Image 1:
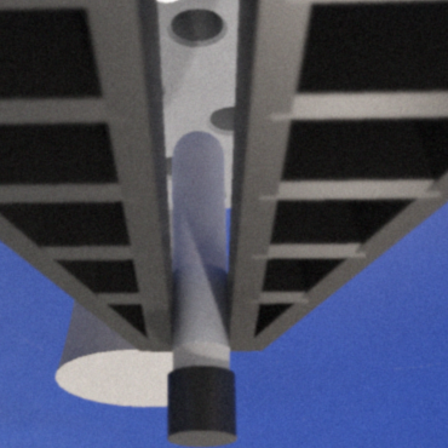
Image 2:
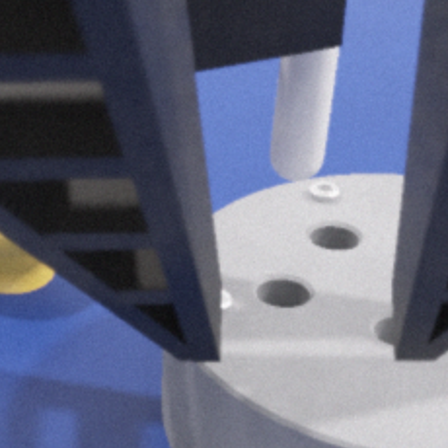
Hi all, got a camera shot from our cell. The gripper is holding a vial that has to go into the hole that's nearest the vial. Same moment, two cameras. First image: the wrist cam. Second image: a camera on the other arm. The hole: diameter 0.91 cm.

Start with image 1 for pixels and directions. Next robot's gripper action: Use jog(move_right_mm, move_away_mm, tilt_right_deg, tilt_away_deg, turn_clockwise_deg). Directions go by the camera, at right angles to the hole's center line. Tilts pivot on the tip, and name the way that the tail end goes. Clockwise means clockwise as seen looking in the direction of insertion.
jog(0.0, 0.0, 0, -2, 0)
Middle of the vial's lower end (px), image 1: [197, 134]
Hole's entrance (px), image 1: [197, 28]
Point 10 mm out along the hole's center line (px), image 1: [197, 77]
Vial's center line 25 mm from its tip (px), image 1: [199, 276]
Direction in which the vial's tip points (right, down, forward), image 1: [0.01, -0.93, 0.38]
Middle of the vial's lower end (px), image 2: [293, 178]
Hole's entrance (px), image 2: [283, 290]
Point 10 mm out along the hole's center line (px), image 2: [288, 239]
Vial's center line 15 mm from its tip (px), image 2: [304, 90]
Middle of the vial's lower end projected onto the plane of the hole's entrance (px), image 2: [283, 290]
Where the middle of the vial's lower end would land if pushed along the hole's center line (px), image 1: [197, 28]
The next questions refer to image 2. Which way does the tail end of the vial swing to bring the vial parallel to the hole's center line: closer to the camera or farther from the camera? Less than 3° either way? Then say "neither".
neither
